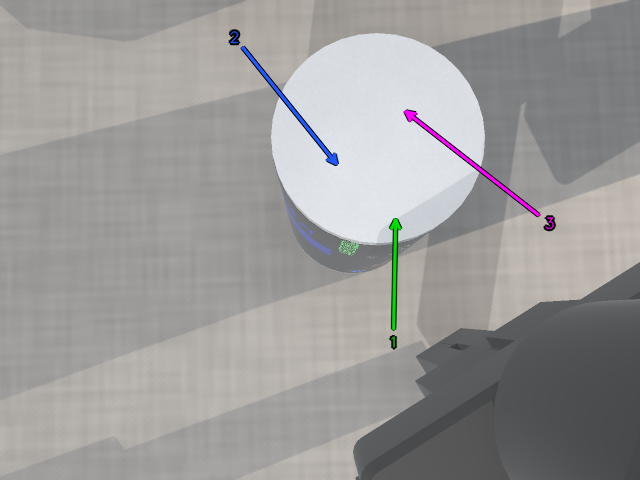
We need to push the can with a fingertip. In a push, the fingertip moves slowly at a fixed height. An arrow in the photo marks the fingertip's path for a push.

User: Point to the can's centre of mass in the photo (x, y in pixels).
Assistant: [361, 183]

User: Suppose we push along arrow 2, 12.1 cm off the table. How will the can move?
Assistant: It starts to tip over.
